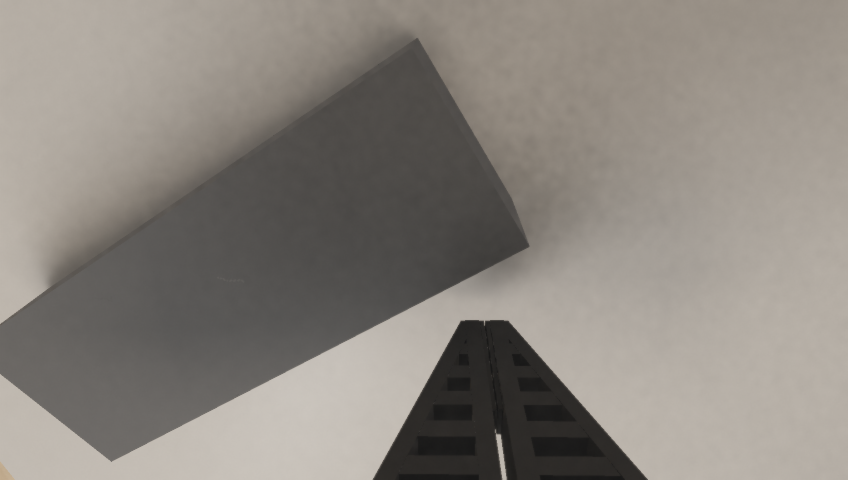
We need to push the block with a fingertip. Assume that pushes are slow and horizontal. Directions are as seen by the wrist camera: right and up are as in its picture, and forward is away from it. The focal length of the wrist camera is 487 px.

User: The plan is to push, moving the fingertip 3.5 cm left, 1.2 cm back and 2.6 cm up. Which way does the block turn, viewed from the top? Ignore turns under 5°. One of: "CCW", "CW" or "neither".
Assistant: CCW

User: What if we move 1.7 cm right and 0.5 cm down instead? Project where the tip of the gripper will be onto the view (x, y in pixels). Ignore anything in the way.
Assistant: [557, 354]
